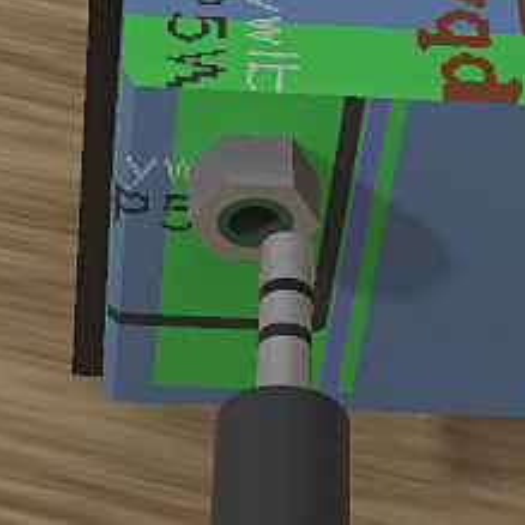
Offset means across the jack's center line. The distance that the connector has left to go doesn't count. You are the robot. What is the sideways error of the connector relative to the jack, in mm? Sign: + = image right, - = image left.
+2.3 mm

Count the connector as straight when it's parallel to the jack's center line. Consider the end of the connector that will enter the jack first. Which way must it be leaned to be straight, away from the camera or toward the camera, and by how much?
Away from the camera, 2.1°

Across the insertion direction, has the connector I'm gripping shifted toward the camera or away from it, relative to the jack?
It has shifted toward the camera.

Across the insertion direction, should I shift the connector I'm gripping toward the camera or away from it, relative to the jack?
I should shift it away from the camera.

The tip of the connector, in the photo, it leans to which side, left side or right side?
right
